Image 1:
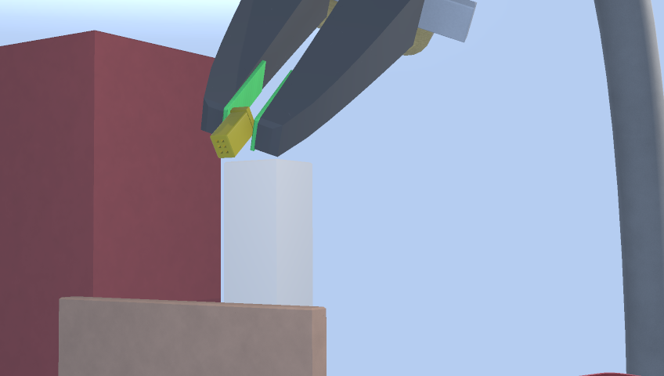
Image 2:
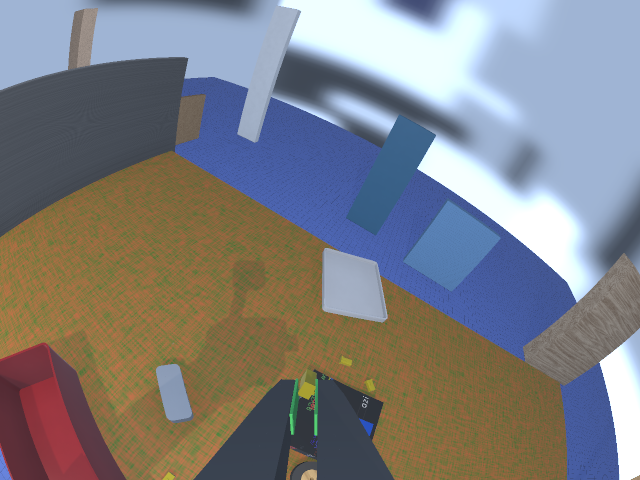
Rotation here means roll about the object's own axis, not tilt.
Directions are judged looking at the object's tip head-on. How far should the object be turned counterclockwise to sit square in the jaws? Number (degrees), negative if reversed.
-27.2

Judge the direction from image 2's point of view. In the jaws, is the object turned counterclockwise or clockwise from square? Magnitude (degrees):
clockwise, 27.2 deg

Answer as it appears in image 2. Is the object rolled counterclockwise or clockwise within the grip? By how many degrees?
clockwise, 27.2 deg
